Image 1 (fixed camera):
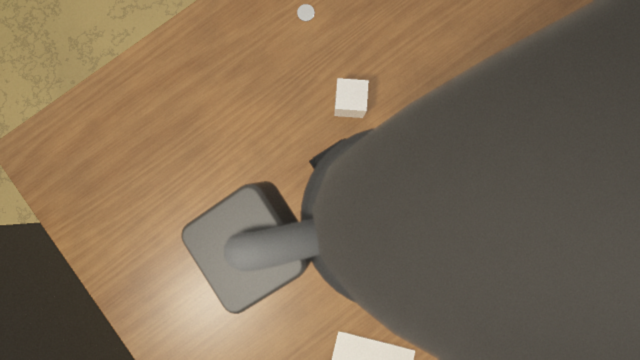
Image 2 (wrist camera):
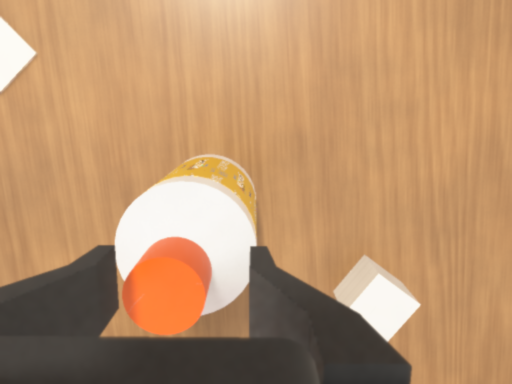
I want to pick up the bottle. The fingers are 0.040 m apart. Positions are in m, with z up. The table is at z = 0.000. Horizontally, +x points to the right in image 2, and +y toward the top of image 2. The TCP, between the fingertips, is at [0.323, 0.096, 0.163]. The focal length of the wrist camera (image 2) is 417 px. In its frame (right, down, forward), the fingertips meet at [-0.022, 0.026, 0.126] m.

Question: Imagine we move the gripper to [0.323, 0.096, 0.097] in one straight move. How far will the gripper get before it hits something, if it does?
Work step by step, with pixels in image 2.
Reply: Path of the gripper's tip: [183, 277] to [207, 219]
Height above the table: 0.163 m to 0.097 m
After 0.013 m, a finger hits the bottle at [129, 272].
Answer: About 0.013 m
